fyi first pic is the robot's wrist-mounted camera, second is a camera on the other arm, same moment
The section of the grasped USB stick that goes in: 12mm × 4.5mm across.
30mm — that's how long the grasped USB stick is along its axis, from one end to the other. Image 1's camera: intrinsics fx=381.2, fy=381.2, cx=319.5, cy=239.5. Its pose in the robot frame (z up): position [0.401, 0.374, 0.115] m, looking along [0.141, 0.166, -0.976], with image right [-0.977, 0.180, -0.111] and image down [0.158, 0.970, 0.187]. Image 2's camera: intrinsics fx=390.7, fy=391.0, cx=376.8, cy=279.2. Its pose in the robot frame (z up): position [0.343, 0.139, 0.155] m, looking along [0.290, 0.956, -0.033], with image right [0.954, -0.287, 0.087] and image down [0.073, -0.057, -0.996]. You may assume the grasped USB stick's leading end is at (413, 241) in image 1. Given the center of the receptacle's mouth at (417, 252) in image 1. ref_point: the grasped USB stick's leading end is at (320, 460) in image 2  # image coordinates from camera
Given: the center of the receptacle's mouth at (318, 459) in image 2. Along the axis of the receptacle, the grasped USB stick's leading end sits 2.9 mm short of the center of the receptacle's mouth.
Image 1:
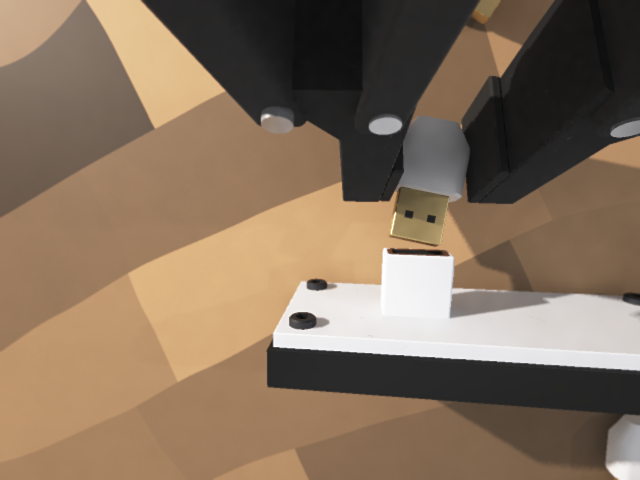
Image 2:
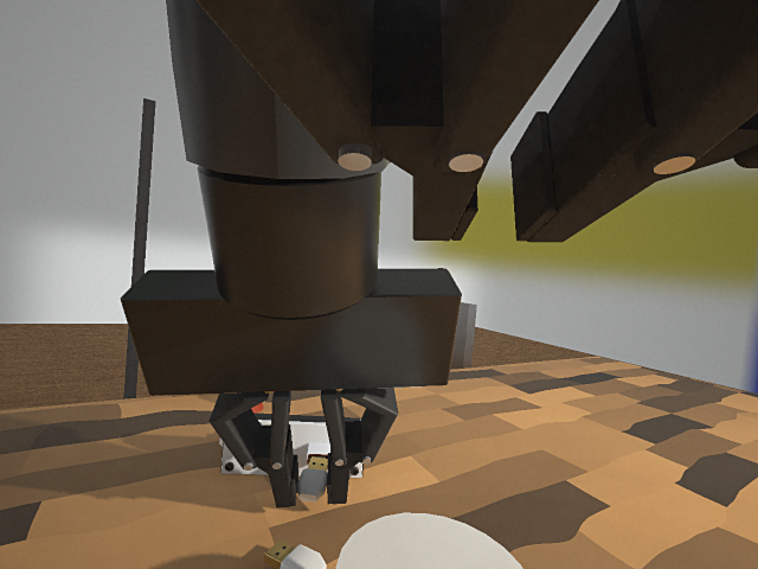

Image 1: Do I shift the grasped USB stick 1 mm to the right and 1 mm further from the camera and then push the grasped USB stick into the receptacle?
No. Tilt the grasped USB stick's tail end 7° to the left and 19° nearer to the camera, pivoting on its leading end. Turn it 2° clockwise, as seen from its tail end. Then make that move, and push it straight in.

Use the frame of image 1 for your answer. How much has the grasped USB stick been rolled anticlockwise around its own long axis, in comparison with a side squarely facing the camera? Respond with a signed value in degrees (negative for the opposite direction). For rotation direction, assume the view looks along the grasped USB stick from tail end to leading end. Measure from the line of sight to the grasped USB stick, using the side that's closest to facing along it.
10

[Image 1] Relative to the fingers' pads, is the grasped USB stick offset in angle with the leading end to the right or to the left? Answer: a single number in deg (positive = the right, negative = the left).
-11

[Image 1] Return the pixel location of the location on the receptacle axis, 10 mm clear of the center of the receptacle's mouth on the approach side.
(419, 211)

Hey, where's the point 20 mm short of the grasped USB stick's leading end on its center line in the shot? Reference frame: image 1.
(429, 161)

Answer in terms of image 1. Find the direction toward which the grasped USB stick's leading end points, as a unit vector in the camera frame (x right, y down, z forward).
[-0.22, 0.97, -0.09]

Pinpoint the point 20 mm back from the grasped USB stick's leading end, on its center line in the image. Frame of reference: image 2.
(312, 484)

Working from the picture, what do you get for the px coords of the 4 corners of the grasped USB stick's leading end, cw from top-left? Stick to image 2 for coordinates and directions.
(311, 456), (328, 458), (328, 463), (311, 461)

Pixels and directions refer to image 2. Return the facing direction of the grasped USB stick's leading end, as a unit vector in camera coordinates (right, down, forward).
[0.11, -0.32, 0.94]

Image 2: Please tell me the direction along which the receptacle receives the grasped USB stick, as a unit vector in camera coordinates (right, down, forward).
[-0.10, -0.04, 0.99]

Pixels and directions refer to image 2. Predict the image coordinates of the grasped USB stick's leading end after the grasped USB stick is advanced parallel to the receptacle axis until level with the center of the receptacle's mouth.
(320, 458)

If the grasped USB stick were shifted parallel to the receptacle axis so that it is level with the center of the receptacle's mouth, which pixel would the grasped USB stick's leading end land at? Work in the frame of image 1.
(412, 252)
